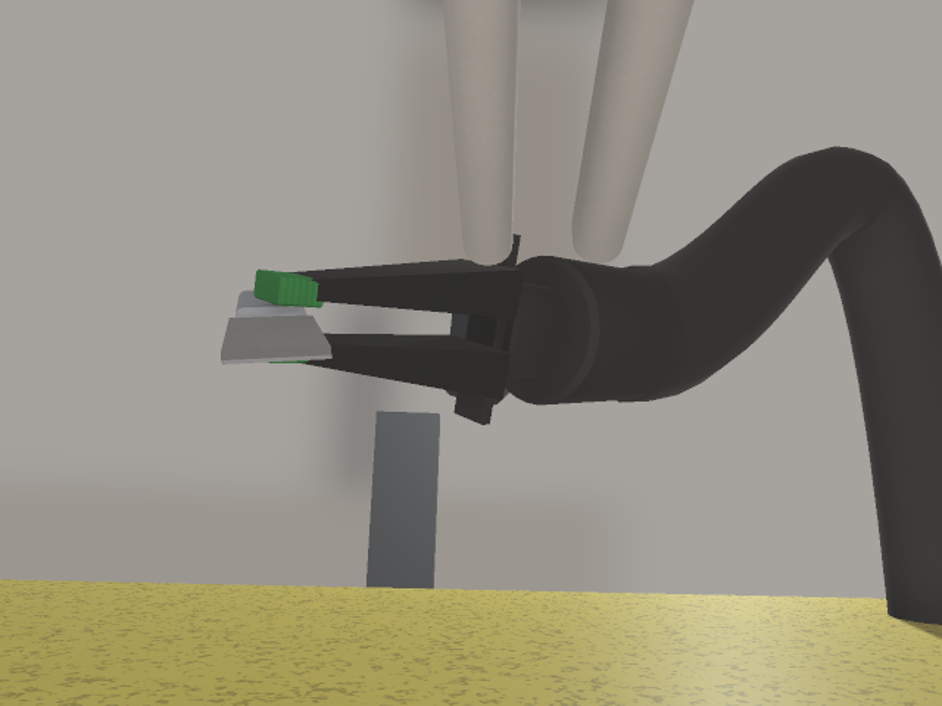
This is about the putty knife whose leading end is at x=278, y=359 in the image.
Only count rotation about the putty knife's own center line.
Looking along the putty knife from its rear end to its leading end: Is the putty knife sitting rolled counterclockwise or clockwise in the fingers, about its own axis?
Clockwise
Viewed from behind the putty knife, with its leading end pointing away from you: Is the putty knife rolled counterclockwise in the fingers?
No
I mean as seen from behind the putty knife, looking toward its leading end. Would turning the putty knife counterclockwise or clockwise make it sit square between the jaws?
Counterclockwise
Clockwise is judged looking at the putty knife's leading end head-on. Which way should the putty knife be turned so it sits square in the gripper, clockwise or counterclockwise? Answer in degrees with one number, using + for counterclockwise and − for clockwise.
-9
